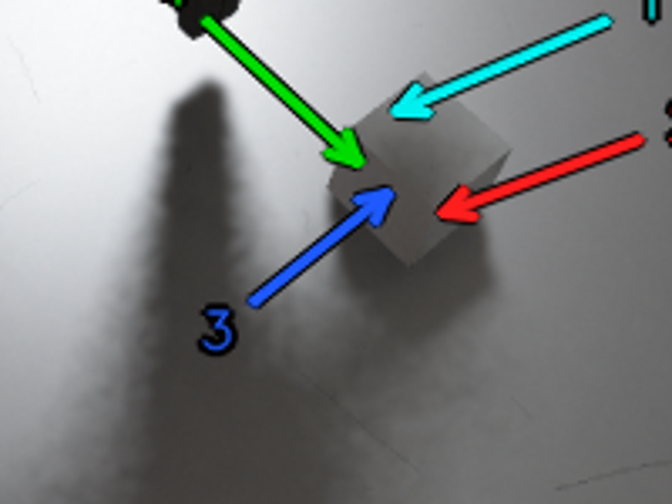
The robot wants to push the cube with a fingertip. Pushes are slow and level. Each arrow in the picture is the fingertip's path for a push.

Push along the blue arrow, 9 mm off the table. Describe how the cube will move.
It slides along with almost no turn.
